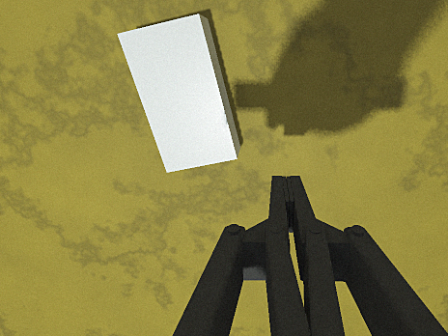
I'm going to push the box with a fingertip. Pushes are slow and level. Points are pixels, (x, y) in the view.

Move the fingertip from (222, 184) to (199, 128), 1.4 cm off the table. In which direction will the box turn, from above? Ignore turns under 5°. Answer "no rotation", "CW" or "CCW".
no rotation

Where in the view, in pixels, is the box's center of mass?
(186, 97)

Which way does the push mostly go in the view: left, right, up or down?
up
